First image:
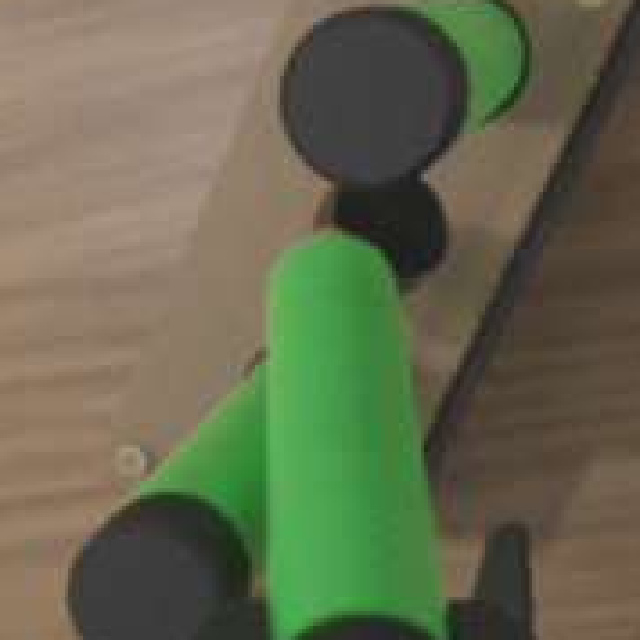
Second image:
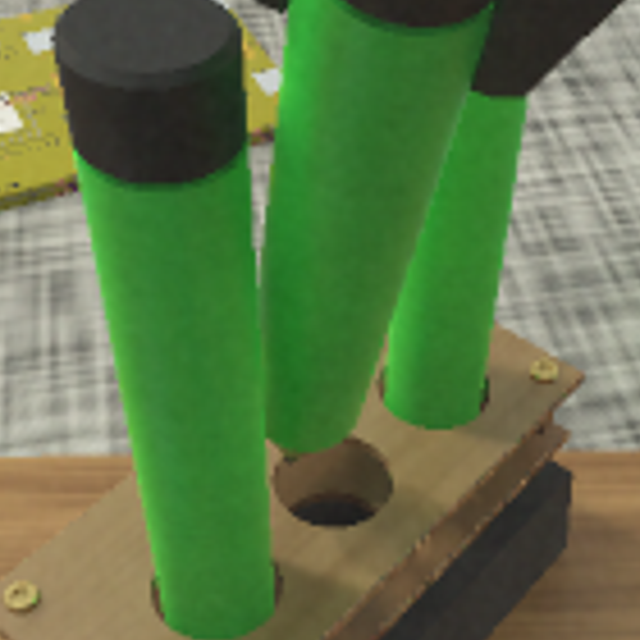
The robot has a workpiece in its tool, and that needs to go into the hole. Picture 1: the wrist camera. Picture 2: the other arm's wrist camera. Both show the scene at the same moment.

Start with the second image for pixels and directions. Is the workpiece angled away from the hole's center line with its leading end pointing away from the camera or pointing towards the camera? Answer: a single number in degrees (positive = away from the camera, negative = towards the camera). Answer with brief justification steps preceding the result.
If it were straight, the workpiece would be seen about 40° from end-on
It's seen about 23° from end-on
Its rear end leans 40 - 23 = 17° towards the camera, so its leading end points away from the camera
So: +17

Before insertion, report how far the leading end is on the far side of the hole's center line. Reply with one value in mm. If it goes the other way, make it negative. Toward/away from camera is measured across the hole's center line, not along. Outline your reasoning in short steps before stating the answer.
Leading end at (290, 458), hole at (333, 479)
Gap along the axis ≈ 1.6 mm
Pushed straight in, it lands at (290, 464)
Its miss has a component of 14.9 px away from the camera
Scale that way ≈ 4.73 px/mm
Offset = 14.9 / 4.73 = 3.2 mm
So: +3.2

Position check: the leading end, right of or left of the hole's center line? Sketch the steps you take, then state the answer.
Leading end at (290, 458), hole at (333, 479)
Gap along the axis ≈ 1.6 mm
Pushed straight in, it lands at (290, 464)
Its miss has a component of 42.6 px left
Scale that way ≈ 6.16 px/mm
Offset = 42.6 / 6.16 = 6.9 mm
So: Left

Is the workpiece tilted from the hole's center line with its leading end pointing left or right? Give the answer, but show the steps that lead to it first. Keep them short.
Leading end at (290, 458)
50 mm back along its center line: (324, 304)
If it were straight, that would be at (282, 207)
The difference has a component of 41.7 px right
At about 7.96 px/mm, that's 41.7 / 7.96 = 5.2 mm
Its rear end leans asin(5.2 / 50) = 6° that way, so its leading end points left
So: Left

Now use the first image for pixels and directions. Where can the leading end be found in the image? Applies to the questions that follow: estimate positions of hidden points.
(327, 226)

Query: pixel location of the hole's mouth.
(380, 233)

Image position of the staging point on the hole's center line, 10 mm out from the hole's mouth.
(370, 243)

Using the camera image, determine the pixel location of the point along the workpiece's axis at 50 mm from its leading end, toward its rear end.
(339, 389)

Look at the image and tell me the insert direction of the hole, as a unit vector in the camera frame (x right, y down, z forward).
[0.22, -0.18, 0.96]

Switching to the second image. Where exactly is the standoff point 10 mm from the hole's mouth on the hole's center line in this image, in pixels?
(334, 439)

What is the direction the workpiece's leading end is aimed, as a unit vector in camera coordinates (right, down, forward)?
[-0.21, 0.31, 0.93]

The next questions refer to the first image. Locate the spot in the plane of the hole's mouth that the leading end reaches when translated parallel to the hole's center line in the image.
(329, 225)

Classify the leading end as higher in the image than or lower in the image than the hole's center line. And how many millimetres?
Higher, 0.9 mm

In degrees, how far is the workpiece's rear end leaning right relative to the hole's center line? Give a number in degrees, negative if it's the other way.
+11

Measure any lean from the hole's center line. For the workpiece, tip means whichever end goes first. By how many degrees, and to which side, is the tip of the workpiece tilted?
11° to the left
